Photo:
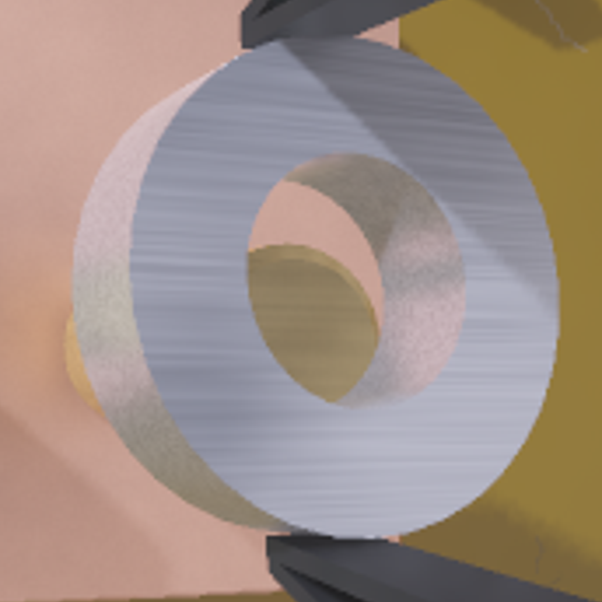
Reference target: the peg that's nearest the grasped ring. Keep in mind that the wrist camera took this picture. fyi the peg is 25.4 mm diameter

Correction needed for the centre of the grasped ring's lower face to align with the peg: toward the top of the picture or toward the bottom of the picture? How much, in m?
0.0058 m down
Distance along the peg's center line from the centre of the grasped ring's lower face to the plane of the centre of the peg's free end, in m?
0.0150 m
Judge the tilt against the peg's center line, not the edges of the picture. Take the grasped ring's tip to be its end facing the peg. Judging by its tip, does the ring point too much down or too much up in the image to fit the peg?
down
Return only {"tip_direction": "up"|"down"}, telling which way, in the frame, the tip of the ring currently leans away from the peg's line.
{"tip_direction": "down"}
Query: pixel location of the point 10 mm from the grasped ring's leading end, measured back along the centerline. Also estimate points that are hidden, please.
(334, 285)
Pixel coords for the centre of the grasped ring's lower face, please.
(285, 296)
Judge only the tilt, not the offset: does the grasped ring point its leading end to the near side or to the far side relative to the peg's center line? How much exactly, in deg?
6° to the near side
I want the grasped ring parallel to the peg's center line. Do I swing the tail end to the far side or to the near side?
near side
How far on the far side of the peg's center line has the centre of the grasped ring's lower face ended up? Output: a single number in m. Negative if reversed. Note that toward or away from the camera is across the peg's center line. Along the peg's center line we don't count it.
-0.0084
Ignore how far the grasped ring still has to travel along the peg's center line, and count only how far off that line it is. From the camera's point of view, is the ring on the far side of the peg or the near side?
The near side
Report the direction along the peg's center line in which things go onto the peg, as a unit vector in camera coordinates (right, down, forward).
[-0.32, 0.07, 0.94]
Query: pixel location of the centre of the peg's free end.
(296, 346)
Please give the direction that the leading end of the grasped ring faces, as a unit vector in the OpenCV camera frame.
[-0.41, 0.15, 0.90]
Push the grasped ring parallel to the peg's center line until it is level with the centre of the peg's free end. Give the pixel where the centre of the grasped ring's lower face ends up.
(231, 301)
